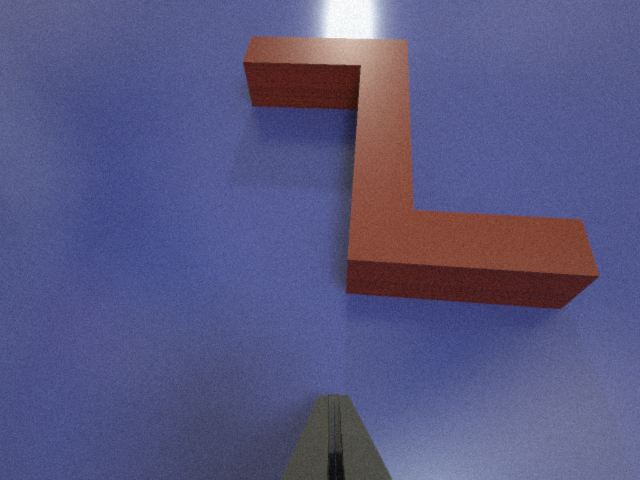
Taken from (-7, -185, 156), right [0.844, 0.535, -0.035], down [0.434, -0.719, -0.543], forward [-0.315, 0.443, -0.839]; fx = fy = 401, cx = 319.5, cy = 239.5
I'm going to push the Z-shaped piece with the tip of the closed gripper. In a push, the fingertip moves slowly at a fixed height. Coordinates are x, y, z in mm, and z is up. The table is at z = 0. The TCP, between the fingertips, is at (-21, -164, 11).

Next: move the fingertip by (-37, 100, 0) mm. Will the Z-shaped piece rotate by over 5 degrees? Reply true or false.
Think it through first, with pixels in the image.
The push goes from (333, 411) to (376, 177).
In the image, it goes mostly up.
The center of mass is at (380, 150).
The push's line passes through the center of mass.
Pushing up, through the center of mass, slides it with almost no turn.
Answer: false
